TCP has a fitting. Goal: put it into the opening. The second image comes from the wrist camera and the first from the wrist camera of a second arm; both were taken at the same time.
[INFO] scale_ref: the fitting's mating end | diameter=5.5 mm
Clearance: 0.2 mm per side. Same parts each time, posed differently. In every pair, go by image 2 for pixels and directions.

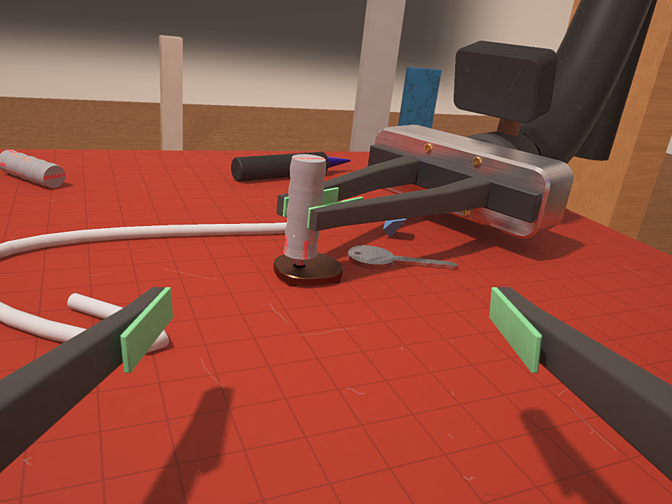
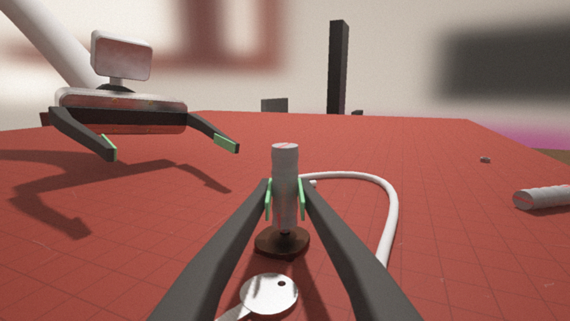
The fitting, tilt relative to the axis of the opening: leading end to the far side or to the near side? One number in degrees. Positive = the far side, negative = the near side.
0
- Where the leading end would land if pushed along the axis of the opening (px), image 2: [284, 232]

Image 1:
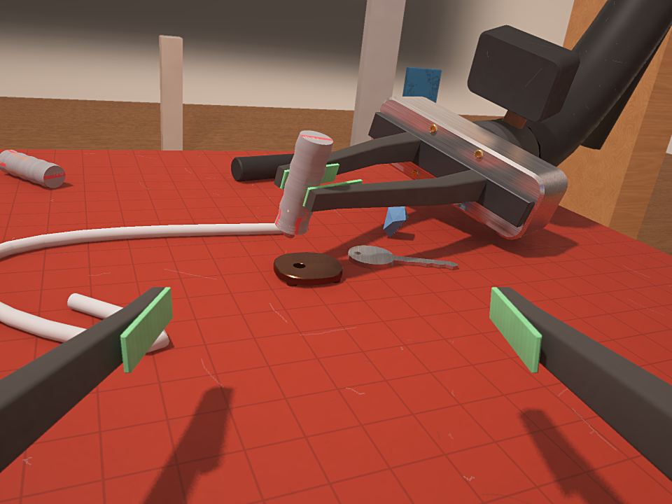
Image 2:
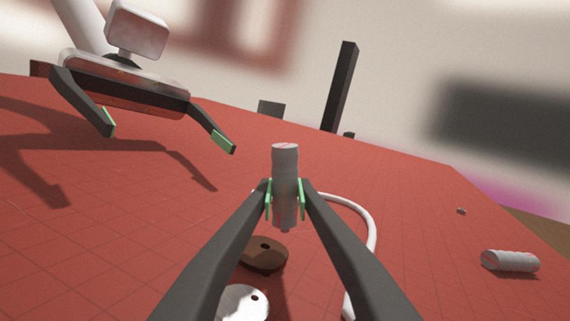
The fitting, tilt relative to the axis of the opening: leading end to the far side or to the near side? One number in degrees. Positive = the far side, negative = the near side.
+2
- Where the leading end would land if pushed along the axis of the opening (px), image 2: [280, 249]

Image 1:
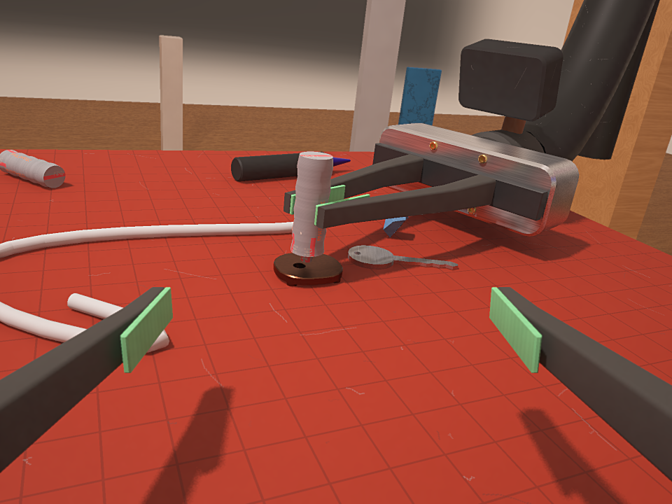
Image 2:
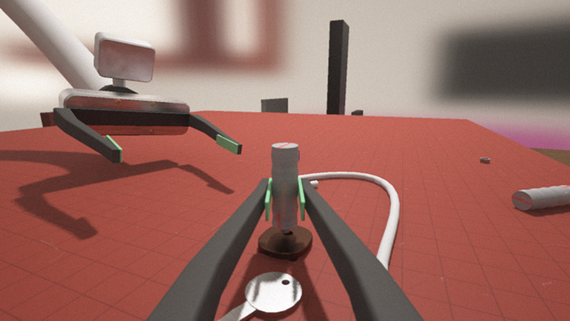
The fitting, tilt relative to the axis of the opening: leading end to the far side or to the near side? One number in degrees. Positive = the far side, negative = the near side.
0
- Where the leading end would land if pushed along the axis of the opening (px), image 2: [284, 235]
